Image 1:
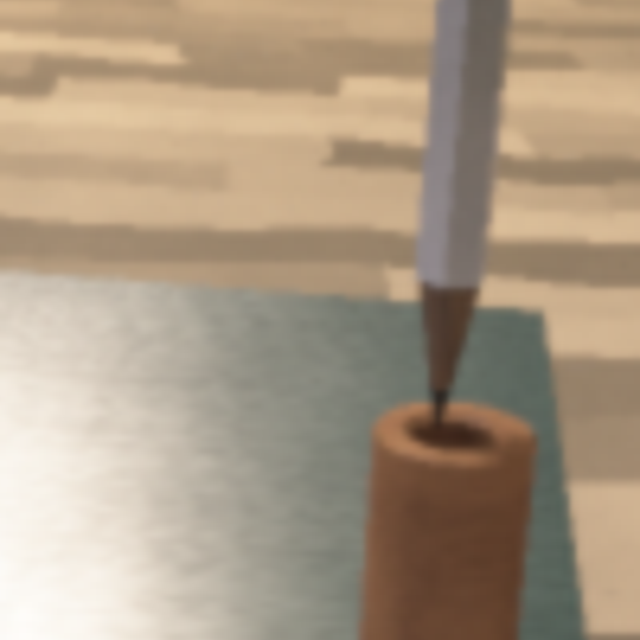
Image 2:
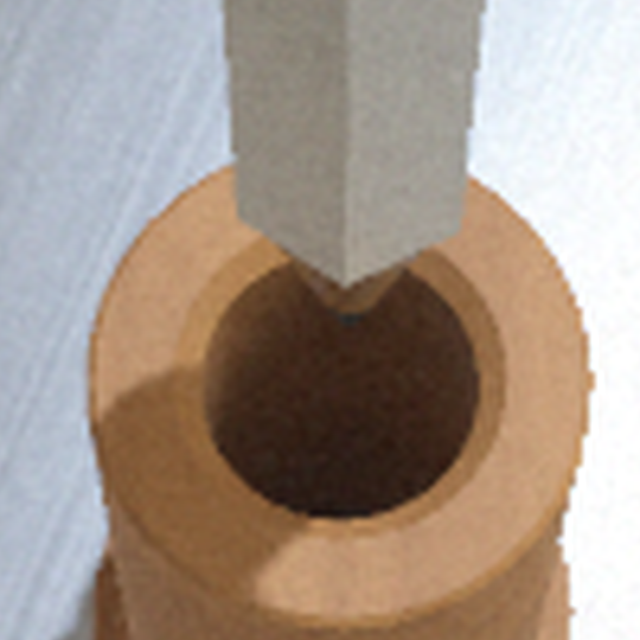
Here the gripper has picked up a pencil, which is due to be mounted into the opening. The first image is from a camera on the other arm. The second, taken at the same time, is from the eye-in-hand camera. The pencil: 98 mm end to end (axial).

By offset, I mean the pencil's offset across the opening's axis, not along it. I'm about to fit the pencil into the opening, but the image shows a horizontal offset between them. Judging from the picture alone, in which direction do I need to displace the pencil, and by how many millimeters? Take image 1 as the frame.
Right, 2 mm.
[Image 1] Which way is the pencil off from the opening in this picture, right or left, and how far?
Left, 2 mm
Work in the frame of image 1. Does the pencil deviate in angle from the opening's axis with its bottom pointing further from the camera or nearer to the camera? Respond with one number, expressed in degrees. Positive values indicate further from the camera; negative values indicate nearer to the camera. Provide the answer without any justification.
-0.1
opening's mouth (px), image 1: (455, 431)
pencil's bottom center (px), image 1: (437, 422)
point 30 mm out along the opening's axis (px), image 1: (473, 211)
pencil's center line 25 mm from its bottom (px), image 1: (453, 240)
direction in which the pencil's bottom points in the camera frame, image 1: [-0.10, 0.92, 0.37]
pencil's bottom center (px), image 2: (348, 313)
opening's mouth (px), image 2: (340, 378)
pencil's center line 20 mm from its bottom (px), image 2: (352, 164)
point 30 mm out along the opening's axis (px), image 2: (346, 144)
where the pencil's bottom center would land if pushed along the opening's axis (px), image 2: (348, 322)
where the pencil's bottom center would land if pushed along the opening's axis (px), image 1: (436, 431)
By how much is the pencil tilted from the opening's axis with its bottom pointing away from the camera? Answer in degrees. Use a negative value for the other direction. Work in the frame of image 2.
0.6
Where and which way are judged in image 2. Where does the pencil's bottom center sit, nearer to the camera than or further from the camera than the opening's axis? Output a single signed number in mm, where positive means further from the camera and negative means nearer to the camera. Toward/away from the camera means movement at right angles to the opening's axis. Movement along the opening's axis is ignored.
2
